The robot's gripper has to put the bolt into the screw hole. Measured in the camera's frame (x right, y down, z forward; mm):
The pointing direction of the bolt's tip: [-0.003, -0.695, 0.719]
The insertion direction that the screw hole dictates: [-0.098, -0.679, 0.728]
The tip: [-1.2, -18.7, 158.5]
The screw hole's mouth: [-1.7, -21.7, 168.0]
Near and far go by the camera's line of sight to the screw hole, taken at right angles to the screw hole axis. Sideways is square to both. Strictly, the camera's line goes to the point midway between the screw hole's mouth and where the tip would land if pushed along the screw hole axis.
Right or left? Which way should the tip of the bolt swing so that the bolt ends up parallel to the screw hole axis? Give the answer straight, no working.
Left
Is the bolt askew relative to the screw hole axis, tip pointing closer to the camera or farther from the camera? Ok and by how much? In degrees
Closer, 0.4°
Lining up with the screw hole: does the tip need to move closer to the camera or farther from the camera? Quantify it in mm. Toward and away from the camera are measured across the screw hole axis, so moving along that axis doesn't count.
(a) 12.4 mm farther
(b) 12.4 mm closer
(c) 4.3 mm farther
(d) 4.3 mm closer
c
